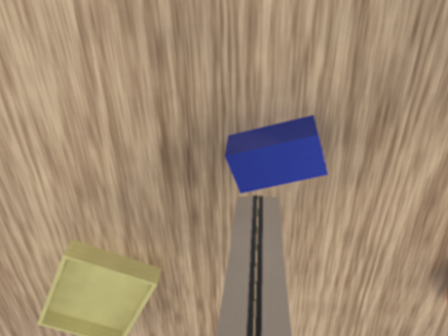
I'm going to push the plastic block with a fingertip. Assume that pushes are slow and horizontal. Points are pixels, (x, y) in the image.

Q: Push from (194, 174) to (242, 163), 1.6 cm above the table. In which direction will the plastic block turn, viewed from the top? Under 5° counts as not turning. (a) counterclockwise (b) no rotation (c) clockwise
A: b
